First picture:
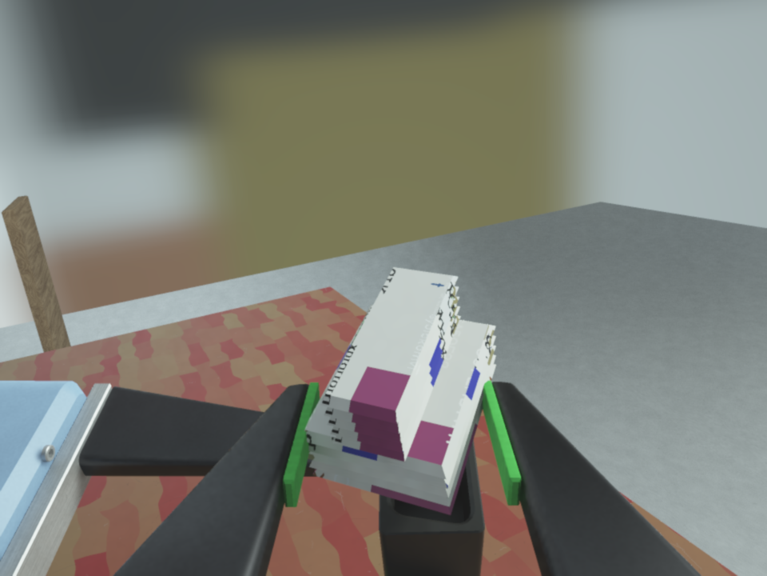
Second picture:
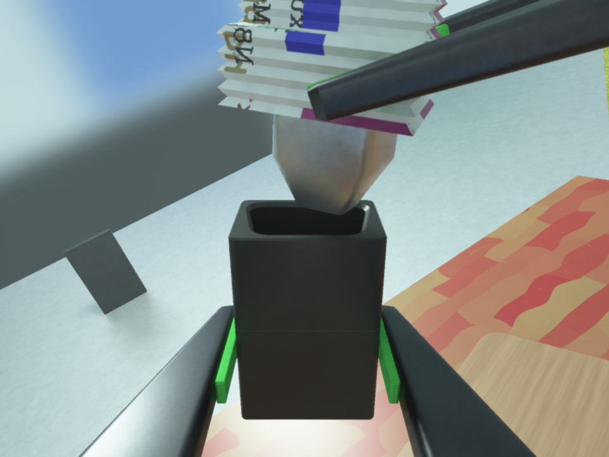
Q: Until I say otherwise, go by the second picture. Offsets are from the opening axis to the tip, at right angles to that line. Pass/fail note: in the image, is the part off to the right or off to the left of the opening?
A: Off to the right

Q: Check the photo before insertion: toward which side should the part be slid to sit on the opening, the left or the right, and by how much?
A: The left, 4.0 mm

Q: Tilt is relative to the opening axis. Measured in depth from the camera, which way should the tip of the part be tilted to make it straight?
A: Toward the camera

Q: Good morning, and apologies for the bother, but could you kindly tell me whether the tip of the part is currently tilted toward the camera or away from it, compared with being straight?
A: Away

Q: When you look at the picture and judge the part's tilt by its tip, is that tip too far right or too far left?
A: The tip is too far left.

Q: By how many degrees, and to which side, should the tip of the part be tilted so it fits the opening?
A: 3.9° to the right

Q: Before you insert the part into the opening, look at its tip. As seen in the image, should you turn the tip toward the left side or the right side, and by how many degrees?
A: The right side, 3.9 degrees

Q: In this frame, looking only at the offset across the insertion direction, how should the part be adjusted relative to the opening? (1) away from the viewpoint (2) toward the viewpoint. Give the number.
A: 1

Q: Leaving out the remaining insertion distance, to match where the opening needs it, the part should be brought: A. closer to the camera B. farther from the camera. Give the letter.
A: B

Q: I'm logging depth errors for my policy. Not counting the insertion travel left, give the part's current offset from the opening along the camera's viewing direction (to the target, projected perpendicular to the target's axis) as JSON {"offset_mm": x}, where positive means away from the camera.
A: {"offset_mm": -2.2}

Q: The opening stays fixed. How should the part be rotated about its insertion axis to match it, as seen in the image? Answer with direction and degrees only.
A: counterclockwise 20.7 degrees
